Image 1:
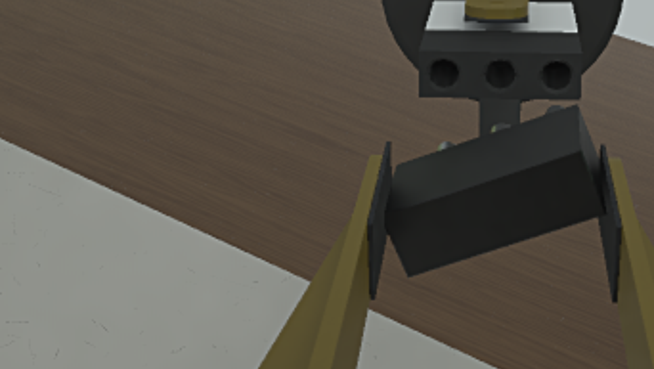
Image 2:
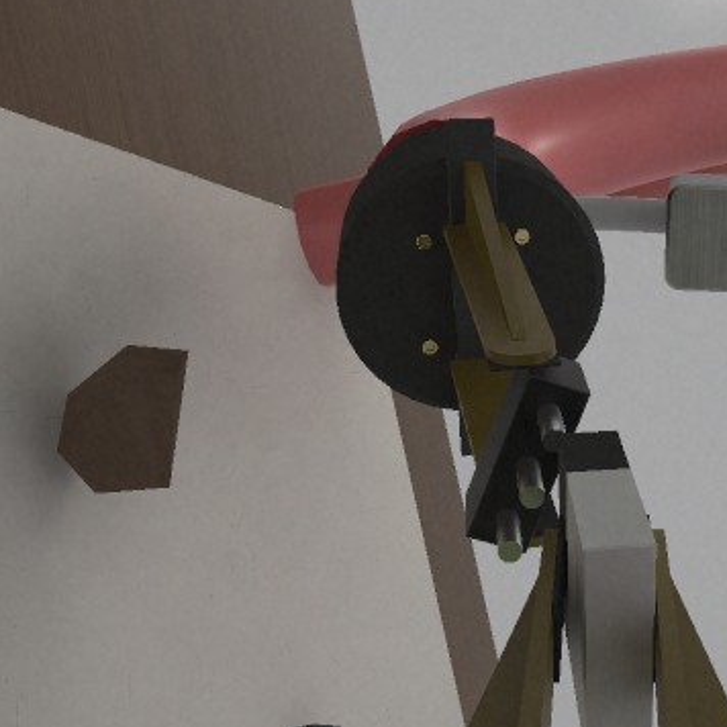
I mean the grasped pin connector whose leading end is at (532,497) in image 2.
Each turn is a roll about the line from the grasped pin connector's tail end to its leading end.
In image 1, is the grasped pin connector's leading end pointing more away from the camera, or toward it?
Away
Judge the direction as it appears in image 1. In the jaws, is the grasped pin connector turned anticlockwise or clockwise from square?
Anticlockwise
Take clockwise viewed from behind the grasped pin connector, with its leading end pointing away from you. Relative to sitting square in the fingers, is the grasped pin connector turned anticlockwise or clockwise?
Anticlockwise
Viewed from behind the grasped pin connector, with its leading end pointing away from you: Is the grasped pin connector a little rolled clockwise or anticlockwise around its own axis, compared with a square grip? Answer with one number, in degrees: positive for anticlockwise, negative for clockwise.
+22
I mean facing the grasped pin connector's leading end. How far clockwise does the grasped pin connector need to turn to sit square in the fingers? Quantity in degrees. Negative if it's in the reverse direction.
-22
